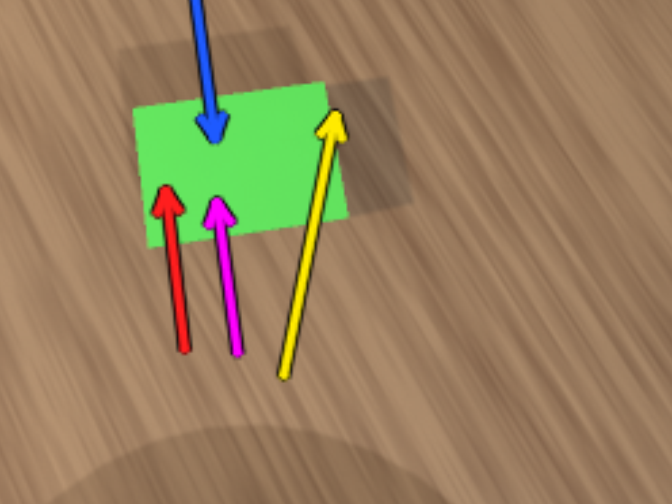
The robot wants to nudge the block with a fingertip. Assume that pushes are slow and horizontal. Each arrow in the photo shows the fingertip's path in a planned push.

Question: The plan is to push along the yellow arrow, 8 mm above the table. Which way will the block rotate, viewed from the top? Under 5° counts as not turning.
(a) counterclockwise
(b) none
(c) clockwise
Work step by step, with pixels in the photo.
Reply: The push goes from (283, 375) to (335, 115).
In the photo, it goes mostly up.
The center of mass is at (238, 166).
The push's line passes right of the center of mass.
Pushing up, right of the center of mass, turns it counterclockwise.
Answer: a
